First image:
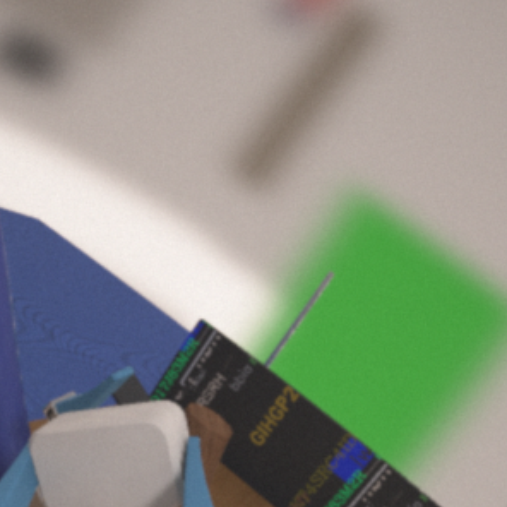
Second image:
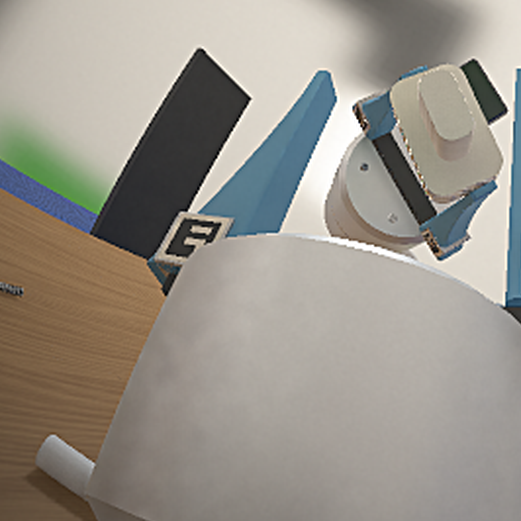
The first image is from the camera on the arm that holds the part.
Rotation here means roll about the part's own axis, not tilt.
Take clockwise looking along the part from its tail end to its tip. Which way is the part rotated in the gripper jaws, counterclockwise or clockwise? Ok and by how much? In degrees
Counterclockwise, 8 degrees
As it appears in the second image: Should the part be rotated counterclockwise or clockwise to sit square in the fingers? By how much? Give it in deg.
Counterclockwise, 8 degrees
